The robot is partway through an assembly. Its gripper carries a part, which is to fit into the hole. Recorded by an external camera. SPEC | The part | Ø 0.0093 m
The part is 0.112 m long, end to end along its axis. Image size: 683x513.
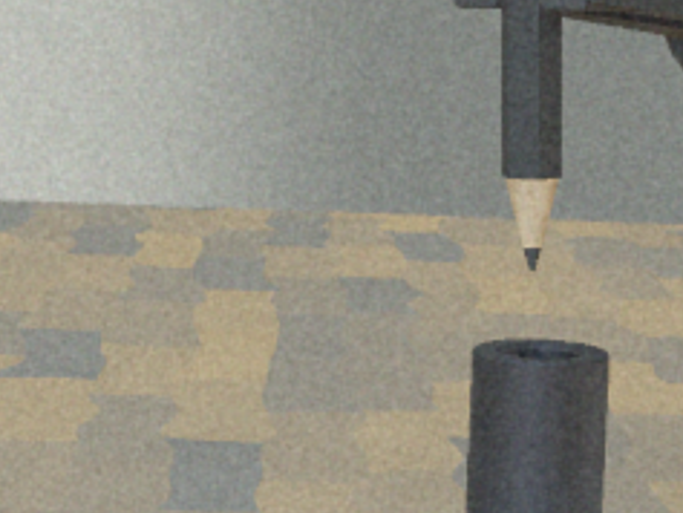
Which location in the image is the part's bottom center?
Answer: (532, 270)
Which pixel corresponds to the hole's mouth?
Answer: (541, 350)
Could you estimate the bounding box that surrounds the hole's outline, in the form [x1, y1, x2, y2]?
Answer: [501, 343, 580, 357]
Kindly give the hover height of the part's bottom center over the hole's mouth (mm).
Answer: 11.7 mm
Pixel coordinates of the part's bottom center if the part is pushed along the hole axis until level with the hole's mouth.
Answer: (528, 346)
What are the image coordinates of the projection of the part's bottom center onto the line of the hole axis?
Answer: (544, 273)
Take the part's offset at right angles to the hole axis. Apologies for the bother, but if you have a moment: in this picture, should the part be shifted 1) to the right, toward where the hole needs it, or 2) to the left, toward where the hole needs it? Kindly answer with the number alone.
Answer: 1
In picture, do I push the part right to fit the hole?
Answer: Yes
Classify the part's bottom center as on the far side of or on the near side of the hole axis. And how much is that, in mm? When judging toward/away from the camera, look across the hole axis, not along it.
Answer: Can't tell exactly from this view: somewhere between 4.0 mm to the near side and 7.0 mm to the far side. I'd look again from closer, or from another side.
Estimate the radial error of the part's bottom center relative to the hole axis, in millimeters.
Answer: 3.4 mm
